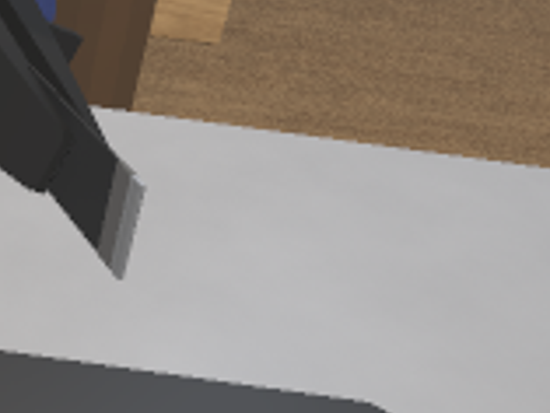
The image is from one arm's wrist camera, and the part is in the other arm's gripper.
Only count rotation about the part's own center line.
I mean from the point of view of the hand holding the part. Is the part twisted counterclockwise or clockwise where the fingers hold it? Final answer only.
clockwise
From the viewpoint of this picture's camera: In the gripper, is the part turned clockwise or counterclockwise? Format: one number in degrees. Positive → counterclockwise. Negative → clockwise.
23
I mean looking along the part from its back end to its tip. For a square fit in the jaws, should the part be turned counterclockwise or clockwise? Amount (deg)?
23° counterclockwise
